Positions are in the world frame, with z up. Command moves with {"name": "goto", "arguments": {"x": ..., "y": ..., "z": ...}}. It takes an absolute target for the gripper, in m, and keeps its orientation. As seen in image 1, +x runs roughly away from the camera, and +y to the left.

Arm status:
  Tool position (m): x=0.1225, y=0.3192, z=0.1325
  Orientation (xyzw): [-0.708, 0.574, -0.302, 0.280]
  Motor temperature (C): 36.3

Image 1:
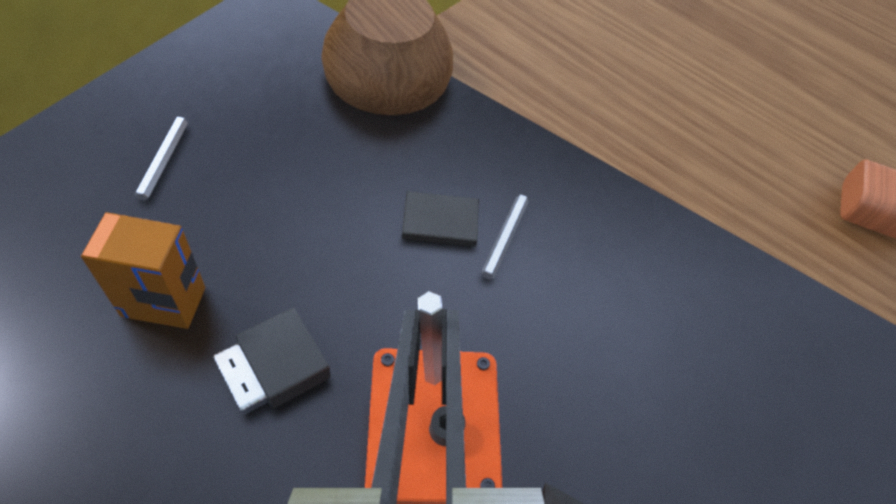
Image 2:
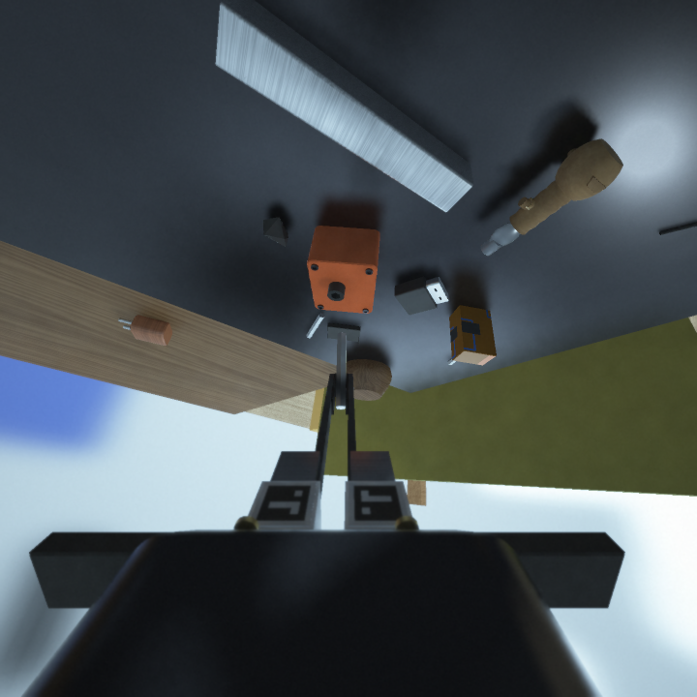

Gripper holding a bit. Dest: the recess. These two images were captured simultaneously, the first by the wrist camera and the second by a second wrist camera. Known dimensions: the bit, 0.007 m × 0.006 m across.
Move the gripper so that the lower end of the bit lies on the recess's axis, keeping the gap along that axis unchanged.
{"name": "goto", "arguments": {"x": 0.1186, "y": 0.3106, "z": 0.1325}}

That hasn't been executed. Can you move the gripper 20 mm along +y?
{"name": "goto", "arguments": {"x": 0.1225, "y": 0.3392, "z": 0.1325}}
